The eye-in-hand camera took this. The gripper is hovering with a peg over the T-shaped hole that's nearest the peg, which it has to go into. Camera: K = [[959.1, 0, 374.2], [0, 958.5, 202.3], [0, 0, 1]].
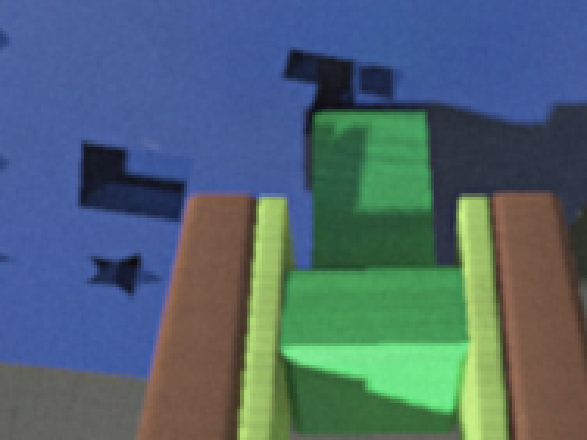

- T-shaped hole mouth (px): (334, 100)
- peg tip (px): (369, 150)
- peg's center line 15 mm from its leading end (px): (372, 273)
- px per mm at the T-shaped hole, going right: 10.2
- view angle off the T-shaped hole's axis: 45°
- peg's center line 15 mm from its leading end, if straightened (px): (372, 273)
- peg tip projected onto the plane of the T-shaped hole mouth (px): (369, 134)
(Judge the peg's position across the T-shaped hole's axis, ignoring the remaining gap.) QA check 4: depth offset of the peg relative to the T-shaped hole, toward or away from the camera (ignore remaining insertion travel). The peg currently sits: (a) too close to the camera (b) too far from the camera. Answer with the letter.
b
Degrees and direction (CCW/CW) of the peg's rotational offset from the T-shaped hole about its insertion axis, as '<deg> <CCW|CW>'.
16 CCW
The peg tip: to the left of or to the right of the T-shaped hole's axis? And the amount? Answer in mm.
3.5 mm right
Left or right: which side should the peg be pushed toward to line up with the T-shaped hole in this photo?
left
